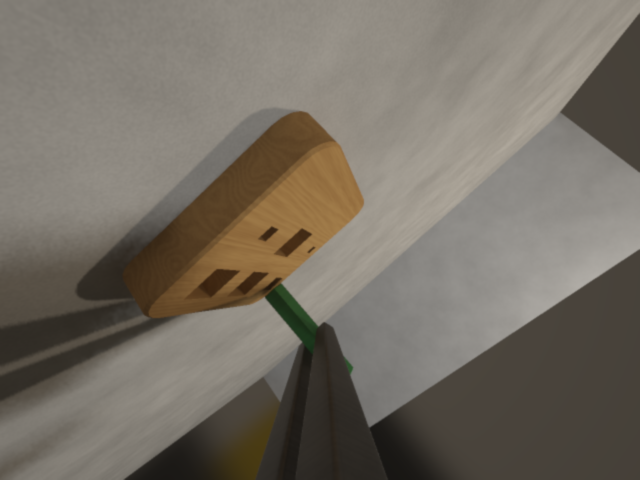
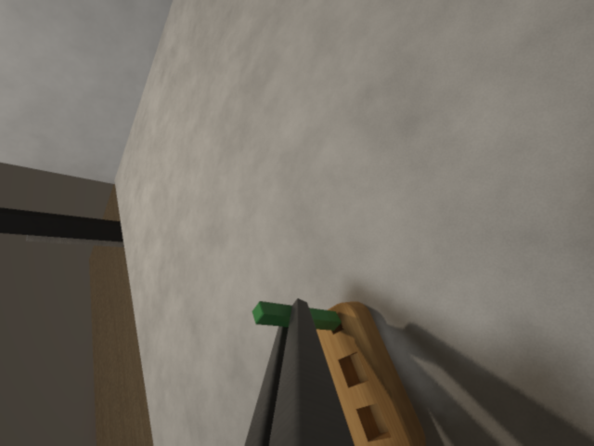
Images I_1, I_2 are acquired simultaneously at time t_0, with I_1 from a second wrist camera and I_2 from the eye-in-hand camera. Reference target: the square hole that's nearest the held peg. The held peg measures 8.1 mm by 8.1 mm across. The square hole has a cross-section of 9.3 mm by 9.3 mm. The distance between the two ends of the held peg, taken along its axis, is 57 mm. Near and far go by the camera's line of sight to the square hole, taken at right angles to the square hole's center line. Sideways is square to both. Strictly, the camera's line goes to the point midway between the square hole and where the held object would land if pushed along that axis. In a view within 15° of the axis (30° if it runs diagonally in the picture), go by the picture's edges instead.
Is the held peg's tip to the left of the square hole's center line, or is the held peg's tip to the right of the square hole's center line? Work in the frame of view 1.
left
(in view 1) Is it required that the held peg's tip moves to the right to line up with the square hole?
yes
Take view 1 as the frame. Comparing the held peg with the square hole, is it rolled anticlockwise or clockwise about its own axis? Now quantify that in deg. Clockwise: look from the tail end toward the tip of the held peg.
16.9° anticlockwise
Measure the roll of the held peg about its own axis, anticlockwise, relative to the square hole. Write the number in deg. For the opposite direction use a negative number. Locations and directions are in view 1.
16.9
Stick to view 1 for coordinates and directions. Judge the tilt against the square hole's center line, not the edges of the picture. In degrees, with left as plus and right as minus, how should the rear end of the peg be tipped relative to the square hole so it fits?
+3.4°
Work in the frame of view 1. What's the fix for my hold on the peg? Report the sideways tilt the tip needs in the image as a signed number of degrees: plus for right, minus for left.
3.4°
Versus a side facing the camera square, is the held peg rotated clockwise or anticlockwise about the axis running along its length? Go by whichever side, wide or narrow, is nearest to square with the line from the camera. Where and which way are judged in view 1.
anticlockwise
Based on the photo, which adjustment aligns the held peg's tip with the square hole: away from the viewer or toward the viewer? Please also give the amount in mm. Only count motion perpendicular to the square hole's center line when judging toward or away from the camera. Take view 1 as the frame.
2 mm toward
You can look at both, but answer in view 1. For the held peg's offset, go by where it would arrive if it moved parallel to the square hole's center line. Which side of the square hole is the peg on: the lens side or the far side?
the far side
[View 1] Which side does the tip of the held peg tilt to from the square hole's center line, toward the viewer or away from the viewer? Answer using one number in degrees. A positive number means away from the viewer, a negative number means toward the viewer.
-9.9
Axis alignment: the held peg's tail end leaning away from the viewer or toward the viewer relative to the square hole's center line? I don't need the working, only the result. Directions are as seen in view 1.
away
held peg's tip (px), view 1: (272, 289)
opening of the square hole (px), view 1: (273, 283)
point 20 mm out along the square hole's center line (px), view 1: (296, 314)
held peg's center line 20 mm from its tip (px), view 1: (297, 319)
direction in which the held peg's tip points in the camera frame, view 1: [-0.66, -0.75, 0.08]
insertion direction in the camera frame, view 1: [-0.62, -0.74, 0.26]
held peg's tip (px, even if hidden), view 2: (335, 320)
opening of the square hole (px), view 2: (335, 324)
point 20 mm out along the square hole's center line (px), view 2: (313, 328)
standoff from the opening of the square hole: 2 mm
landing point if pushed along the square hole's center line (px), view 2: (337, 320)
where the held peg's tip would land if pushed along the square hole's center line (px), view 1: (270, 287)
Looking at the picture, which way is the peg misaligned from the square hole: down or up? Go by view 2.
Up
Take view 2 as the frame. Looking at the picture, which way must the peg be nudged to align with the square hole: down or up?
Down
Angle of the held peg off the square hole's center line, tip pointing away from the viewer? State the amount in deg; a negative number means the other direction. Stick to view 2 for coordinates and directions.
-2.6
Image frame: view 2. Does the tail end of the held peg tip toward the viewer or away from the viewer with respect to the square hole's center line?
away
